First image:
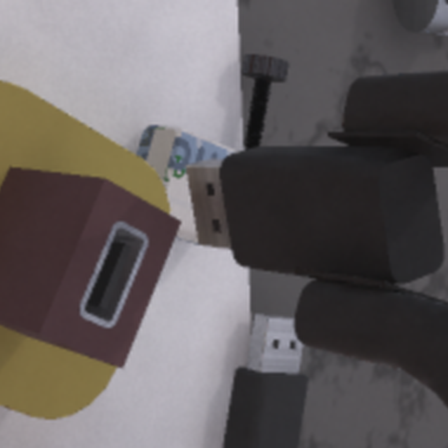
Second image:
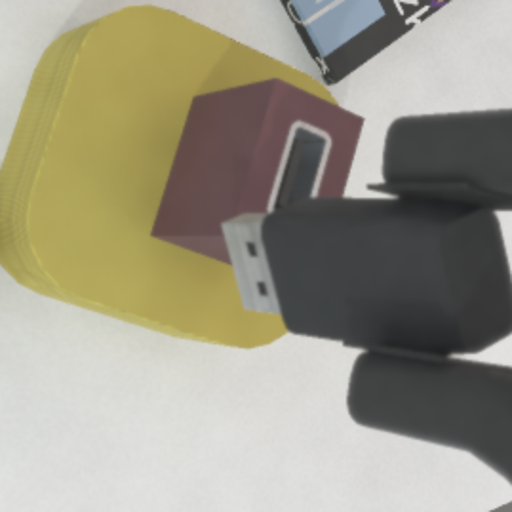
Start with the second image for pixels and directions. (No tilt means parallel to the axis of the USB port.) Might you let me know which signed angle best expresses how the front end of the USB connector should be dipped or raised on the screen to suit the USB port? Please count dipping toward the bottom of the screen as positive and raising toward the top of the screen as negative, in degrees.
+2°
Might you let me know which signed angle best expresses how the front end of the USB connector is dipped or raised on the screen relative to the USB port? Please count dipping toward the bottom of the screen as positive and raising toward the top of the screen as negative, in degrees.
-2°
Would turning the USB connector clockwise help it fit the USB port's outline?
Yes.
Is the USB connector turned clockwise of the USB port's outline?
No.
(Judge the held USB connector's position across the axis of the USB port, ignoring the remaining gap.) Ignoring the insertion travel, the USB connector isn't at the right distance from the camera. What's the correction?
Move it farther from the camera.
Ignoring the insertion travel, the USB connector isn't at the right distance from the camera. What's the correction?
Move it farther from the camera.
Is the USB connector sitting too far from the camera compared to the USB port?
No
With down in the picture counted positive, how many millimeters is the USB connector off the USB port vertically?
11.4 mm
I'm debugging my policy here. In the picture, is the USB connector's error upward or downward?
Downward
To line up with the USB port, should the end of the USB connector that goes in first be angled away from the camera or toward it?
away
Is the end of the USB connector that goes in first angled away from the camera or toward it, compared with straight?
toward
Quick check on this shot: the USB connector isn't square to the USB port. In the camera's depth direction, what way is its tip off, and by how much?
Toward the camera, 6°
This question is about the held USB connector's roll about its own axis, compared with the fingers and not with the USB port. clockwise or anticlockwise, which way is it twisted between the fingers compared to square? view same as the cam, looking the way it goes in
anticlockwise
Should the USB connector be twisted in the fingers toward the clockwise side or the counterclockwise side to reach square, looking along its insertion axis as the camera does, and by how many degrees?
the clockwise side, 29 degrees
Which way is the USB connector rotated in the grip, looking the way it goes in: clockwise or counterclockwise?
counterclockwise
